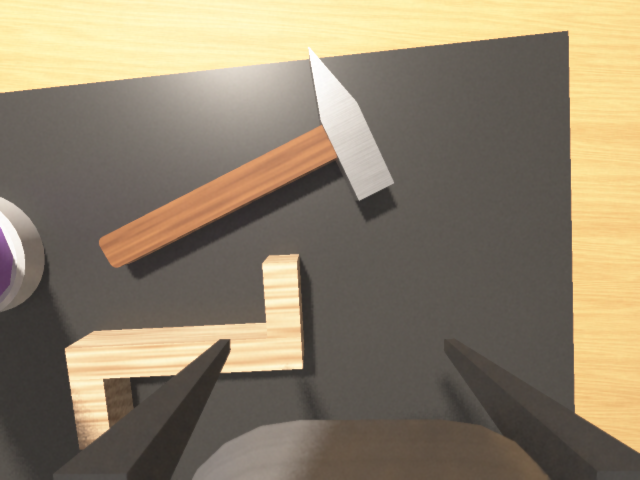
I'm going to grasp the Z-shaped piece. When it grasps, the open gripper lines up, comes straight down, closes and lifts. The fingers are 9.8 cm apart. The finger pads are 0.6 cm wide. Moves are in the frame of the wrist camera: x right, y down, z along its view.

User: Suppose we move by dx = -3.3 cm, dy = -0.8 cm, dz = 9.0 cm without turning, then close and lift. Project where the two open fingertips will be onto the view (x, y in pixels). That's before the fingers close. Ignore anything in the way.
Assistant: [218, 295] and [353, 295]

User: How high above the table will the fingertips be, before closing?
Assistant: 1.1 cm

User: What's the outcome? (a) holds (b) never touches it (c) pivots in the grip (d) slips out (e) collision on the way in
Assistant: a

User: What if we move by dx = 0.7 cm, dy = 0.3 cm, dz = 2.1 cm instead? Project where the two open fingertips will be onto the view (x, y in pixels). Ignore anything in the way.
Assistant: [253, 339] and [442, 338]

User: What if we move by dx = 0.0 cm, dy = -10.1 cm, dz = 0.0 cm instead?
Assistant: [230, 123] and [443, 124]
